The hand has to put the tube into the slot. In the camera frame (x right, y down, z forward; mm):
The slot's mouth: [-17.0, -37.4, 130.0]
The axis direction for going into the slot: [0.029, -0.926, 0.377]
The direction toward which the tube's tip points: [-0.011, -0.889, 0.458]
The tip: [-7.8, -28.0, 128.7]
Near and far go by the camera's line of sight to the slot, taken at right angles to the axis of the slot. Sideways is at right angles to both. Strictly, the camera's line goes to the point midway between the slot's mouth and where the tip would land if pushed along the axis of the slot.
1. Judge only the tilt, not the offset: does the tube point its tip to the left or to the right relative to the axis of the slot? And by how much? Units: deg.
left, 2°

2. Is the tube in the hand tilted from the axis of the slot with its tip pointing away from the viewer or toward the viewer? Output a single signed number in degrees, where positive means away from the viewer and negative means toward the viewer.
5

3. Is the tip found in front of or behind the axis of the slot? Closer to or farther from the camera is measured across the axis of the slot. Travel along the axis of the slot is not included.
behind

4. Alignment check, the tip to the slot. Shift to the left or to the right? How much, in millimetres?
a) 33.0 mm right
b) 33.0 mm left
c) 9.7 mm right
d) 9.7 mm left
d
